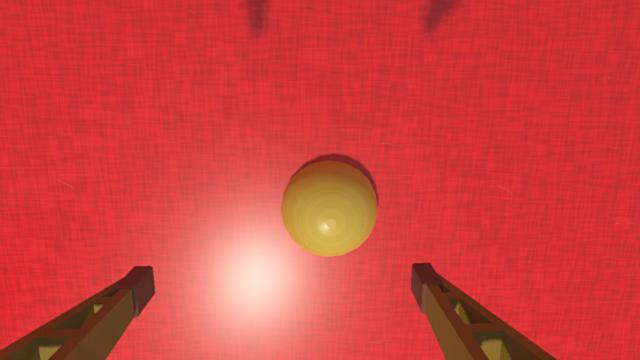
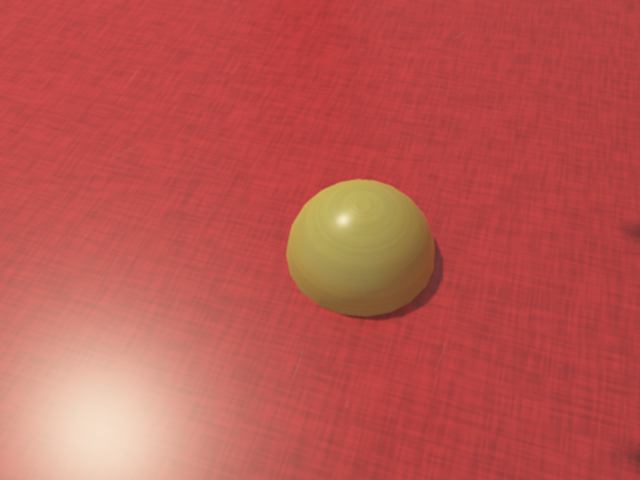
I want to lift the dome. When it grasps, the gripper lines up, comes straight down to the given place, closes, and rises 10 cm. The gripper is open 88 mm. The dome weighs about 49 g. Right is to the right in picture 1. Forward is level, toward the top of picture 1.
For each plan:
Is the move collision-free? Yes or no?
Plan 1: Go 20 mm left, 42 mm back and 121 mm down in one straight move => Yes
